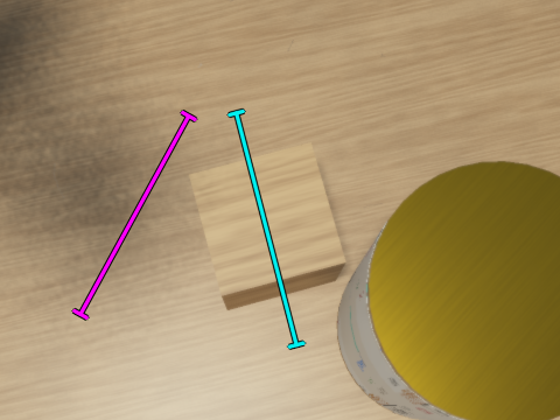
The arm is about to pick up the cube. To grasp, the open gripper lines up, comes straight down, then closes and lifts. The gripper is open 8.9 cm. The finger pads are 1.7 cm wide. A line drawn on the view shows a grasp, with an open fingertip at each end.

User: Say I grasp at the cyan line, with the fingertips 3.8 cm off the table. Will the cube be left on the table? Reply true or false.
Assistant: false
